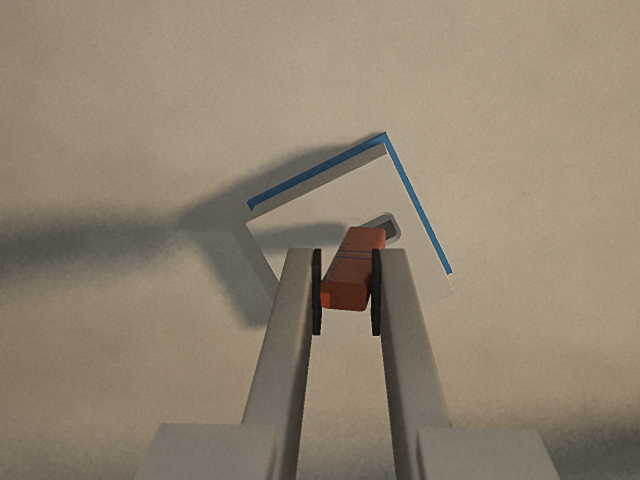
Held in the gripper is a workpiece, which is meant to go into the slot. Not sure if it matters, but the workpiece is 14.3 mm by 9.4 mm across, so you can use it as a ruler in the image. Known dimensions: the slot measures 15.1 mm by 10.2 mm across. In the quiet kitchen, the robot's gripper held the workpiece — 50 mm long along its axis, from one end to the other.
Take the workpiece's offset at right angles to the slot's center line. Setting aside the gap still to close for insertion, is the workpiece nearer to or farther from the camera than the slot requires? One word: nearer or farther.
nearer

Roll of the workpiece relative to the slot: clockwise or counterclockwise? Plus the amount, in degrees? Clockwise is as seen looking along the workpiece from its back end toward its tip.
Clockwise, 27°

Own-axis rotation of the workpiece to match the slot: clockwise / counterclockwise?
Counterclockwise

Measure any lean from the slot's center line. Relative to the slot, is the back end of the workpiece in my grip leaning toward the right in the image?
No

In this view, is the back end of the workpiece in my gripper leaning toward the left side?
Yes
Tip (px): [366, 238]
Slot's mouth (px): [375, 233]
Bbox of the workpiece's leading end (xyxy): [348, 225, 385, 251]
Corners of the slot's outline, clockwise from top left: [353, 230], [387, 214], [398, 236], [364, 251]
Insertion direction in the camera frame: [0.04, -0.33, 0.94]
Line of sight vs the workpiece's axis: 22°
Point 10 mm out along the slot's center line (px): [377, 241]
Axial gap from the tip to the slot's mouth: 11.1 mm
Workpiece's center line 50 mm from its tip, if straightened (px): [371, 293]
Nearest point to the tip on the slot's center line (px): [377, 242]
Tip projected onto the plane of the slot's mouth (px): [365, 229]
